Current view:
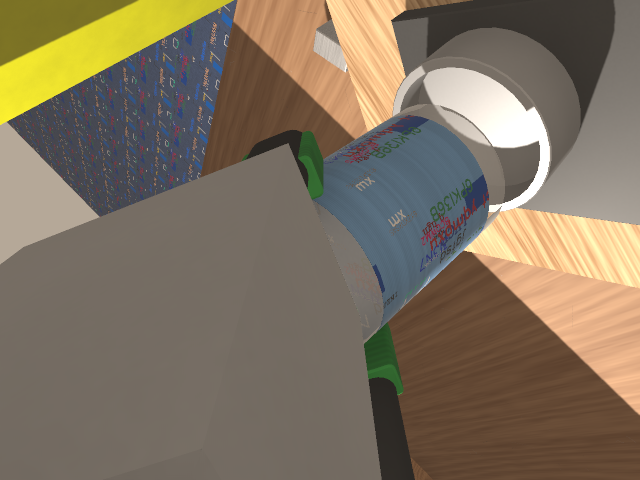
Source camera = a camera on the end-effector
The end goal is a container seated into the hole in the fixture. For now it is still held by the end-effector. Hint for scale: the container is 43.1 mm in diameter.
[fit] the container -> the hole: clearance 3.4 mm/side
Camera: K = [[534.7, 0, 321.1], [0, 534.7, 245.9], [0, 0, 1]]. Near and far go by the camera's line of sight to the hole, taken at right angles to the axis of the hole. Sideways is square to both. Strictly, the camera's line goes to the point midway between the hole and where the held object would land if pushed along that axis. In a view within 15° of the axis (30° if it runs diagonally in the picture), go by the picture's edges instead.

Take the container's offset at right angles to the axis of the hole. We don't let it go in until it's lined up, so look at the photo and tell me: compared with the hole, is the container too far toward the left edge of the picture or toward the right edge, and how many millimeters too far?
Toward the right edge, 1.5 mm

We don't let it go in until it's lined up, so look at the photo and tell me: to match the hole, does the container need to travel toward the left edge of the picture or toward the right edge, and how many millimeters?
Toward the left edge, 1.5 mm

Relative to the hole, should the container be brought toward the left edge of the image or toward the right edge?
It should be brought toward the left edge.

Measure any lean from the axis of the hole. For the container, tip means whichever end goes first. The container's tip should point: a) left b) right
a

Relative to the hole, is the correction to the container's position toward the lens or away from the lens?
Away from the lens

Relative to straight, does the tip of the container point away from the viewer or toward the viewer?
away

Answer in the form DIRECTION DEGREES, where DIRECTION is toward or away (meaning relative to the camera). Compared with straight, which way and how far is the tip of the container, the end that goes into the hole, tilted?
away 4
